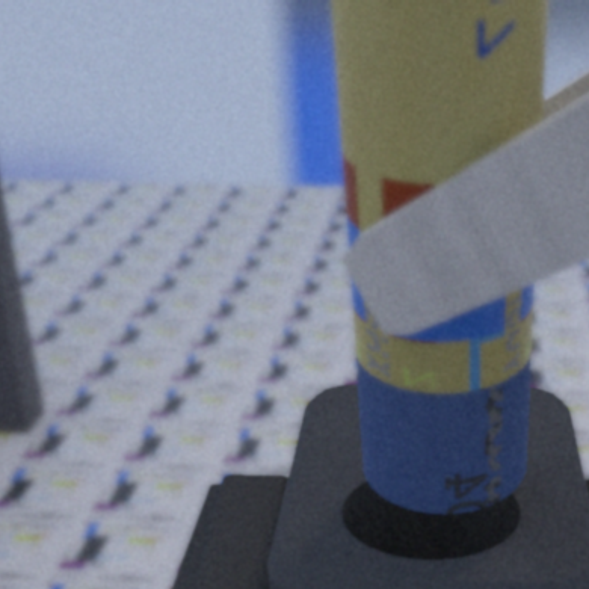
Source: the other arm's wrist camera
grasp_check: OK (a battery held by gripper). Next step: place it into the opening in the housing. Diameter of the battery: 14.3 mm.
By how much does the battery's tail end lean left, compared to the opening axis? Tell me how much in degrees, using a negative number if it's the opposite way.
1
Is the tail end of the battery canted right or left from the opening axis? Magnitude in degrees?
Left, 1°
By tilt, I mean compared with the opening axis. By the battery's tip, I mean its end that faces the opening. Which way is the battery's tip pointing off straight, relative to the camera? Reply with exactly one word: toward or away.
away
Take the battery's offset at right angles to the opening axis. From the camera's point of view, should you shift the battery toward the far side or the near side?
The near side
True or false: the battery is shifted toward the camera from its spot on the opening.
False
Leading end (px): [444, 465]
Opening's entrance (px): [431, 510]
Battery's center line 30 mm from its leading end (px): [441, 121]
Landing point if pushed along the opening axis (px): [444, 494]
